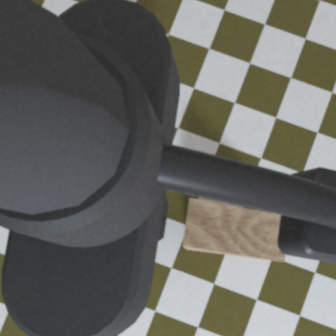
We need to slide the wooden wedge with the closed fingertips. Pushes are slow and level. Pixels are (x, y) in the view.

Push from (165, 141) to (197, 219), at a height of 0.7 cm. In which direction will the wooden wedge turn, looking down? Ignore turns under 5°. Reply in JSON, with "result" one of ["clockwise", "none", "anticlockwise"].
{"result": "anticlockwise"}
